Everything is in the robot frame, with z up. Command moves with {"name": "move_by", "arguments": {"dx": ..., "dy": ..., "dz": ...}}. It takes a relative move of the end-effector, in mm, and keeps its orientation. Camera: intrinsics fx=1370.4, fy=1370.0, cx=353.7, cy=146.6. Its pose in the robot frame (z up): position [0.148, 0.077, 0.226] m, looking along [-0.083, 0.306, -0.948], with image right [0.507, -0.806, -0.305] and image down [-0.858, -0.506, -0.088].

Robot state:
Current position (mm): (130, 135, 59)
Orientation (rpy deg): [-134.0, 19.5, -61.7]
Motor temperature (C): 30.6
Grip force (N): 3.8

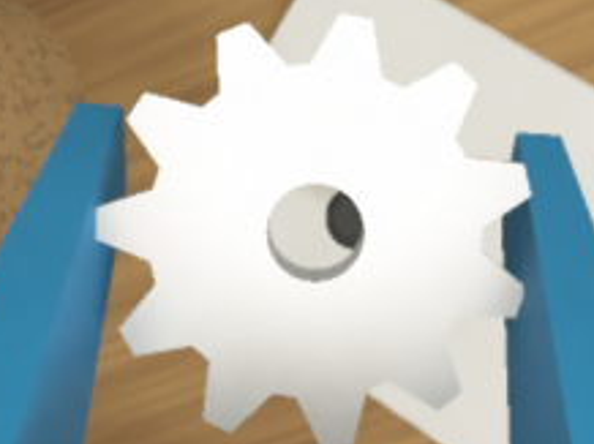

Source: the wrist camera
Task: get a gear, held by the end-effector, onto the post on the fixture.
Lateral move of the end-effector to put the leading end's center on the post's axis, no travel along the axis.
{"name": "move_by", "arguments": {"dx": 1, "dy": 1, "dz": 0}}
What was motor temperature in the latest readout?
30.6 C
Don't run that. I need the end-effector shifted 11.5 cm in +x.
{"name": "move_by", "arguments": {"dx": 115, "dy": 0, "dz": 0}}
